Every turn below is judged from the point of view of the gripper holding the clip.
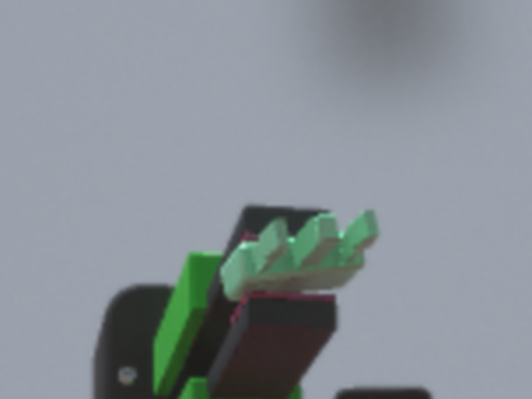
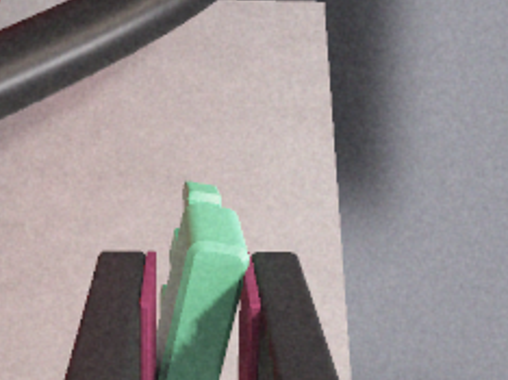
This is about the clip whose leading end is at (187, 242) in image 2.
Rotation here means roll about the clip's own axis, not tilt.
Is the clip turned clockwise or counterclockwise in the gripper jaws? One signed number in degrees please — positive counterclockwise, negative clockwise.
-11
